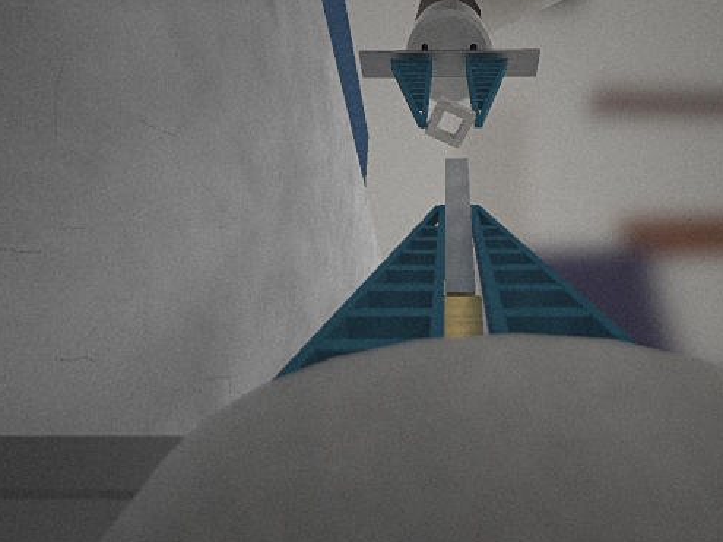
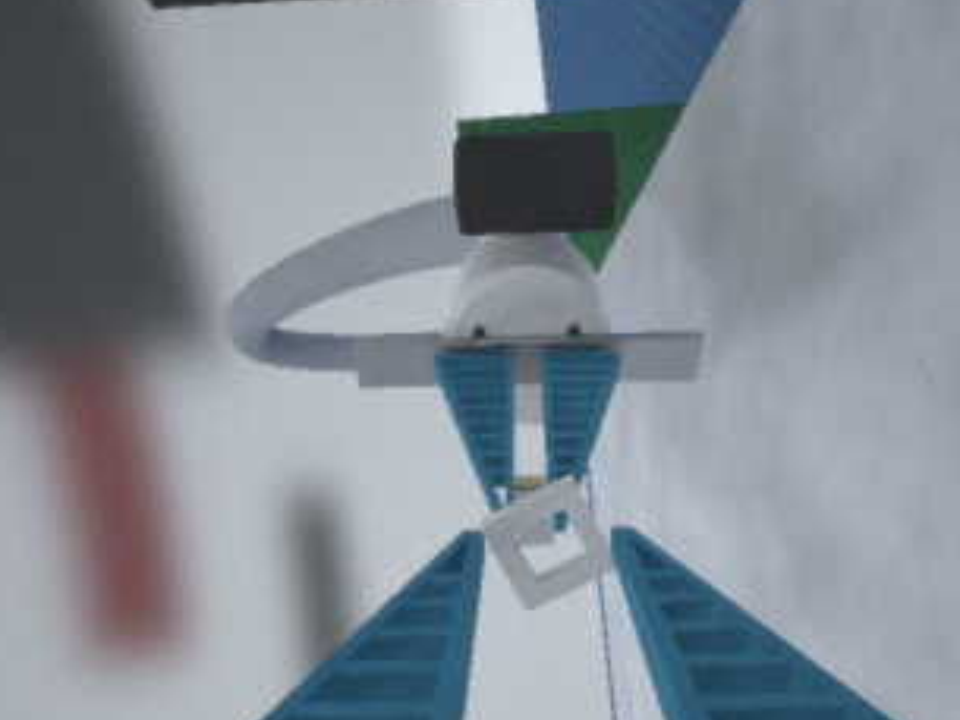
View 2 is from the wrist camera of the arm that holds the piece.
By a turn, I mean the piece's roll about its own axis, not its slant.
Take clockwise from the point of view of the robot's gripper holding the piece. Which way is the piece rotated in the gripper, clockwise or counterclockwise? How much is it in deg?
26° counterclockwise
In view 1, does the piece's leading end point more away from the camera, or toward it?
toward
